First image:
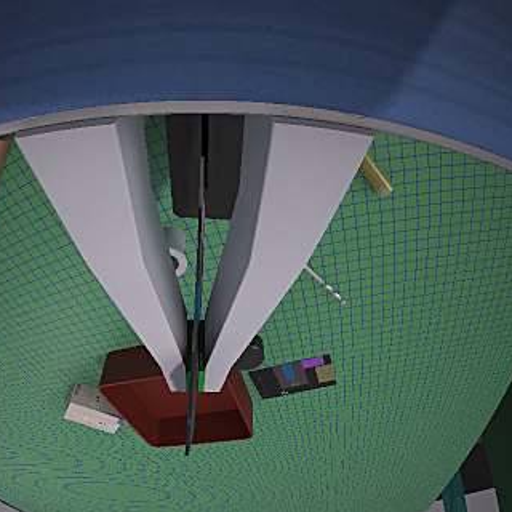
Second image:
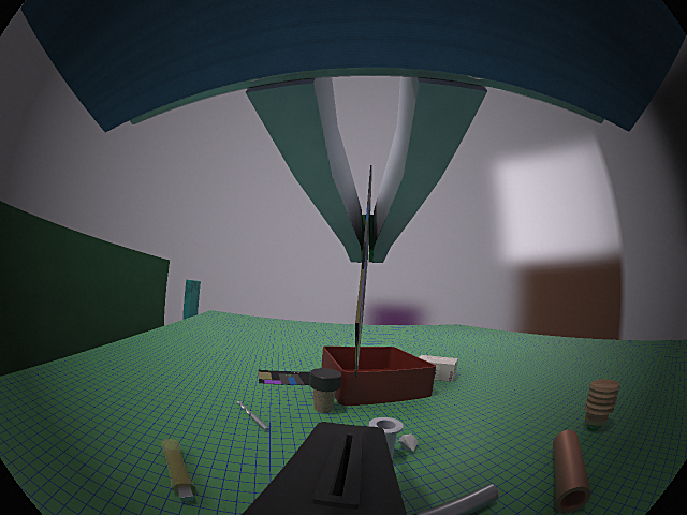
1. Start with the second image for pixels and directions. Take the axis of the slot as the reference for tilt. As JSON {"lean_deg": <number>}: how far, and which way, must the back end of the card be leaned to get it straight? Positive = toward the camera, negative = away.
{"lean_deg": 20}

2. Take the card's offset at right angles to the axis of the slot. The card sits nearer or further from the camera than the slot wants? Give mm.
Further, 2.6 mm.

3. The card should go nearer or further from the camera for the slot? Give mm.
Nearer, 2.6 mm.
